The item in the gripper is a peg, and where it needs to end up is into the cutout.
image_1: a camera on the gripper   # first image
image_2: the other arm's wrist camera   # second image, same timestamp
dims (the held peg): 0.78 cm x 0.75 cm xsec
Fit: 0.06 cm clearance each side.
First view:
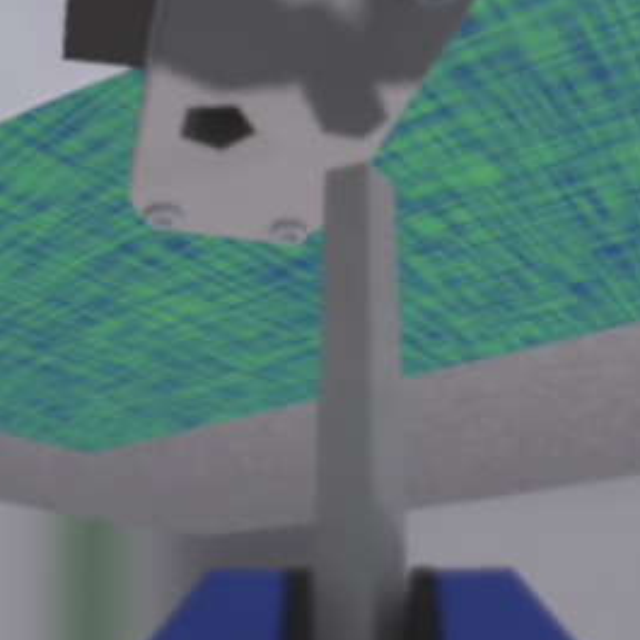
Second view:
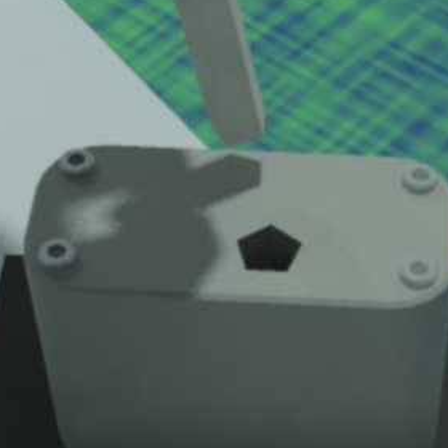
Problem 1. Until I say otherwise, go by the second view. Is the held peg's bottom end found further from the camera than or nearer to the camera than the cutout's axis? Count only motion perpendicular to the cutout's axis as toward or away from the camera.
further
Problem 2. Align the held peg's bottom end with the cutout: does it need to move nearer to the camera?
yes
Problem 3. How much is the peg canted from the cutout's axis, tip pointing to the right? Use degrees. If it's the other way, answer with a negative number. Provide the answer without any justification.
+9
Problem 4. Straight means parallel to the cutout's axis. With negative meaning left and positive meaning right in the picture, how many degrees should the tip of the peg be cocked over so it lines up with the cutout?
-9°
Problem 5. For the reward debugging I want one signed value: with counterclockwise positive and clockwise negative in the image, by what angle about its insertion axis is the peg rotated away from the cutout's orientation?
20°
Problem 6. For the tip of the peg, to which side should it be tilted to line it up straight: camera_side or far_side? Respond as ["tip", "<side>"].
["tip", "camera_side"]
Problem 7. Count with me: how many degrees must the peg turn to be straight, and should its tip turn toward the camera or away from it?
4 degrees, toward the camera.
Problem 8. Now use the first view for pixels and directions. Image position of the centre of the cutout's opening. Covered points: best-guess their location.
(216, 127)
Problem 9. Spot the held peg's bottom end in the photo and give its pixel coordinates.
(356, 185)
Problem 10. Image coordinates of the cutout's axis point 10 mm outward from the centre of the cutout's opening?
(211, 199)
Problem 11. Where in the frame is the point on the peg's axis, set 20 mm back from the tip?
(356, 342)
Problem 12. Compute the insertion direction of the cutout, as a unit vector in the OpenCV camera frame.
[-0.03, -0.95, 0.30]
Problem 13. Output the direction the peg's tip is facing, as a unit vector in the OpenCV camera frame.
[-0.01, -0.89, 0.45]
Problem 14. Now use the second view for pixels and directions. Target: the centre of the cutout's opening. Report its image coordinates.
(268, 249)
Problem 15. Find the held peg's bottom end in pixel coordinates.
(240, 126)
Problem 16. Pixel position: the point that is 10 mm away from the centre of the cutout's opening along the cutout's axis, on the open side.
(267, 199)
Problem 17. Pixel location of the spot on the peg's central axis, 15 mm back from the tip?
(220, 49)
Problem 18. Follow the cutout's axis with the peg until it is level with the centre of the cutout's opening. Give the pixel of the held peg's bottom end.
(241, 170)
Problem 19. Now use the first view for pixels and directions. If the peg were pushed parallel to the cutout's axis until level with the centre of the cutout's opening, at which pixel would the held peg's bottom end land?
(354, 123)
